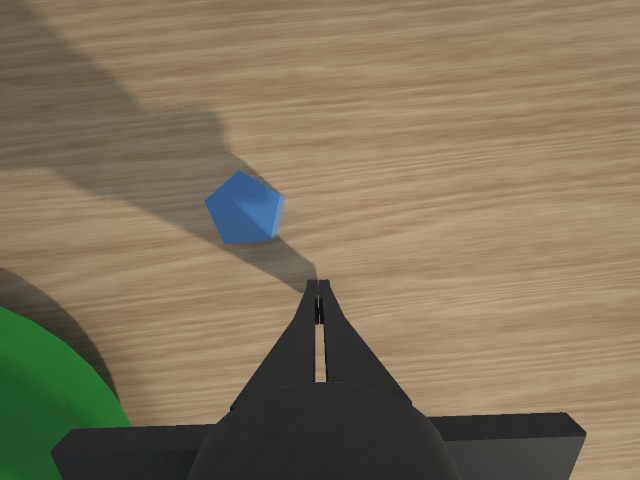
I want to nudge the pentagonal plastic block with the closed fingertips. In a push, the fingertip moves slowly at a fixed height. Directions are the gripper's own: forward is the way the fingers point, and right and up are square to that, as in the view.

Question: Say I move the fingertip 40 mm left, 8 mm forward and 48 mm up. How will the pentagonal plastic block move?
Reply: It slides along with almost no turn.
